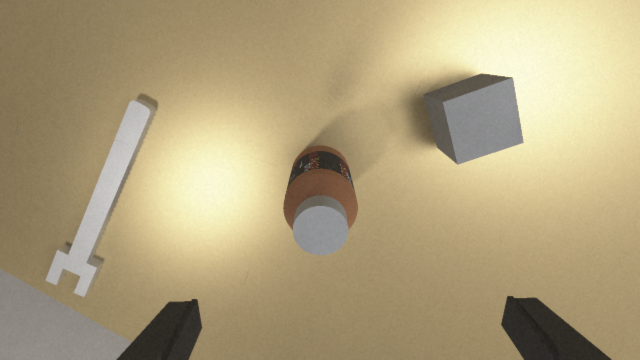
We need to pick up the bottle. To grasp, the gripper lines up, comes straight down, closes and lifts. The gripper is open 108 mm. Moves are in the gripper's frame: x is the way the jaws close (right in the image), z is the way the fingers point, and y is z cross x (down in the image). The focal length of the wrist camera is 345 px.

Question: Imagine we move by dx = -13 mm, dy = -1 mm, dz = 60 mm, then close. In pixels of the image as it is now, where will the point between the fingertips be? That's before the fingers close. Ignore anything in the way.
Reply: [316, 227]

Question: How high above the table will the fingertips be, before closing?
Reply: 81 mm

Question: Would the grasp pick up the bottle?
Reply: Yes
